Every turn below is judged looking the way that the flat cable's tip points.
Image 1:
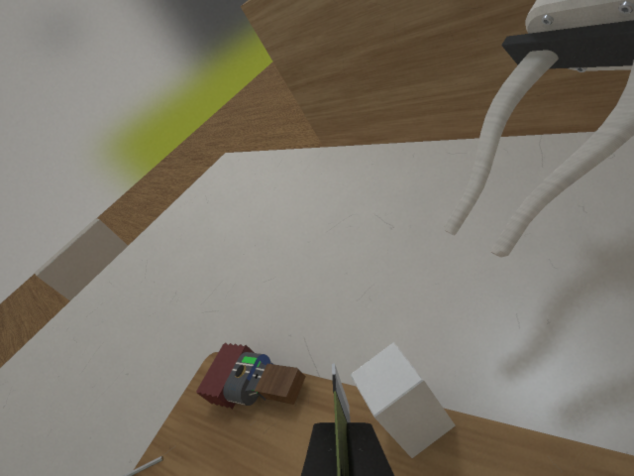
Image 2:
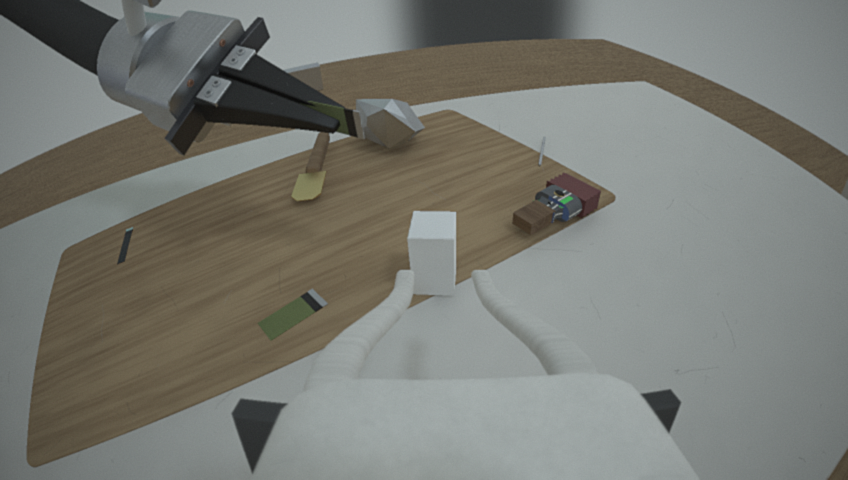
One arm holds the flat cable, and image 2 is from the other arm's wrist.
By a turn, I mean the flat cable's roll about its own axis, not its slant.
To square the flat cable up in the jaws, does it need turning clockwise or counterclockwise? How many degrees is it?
Clockwise, 15 deg

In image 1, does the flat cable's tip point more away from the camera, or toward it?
Away
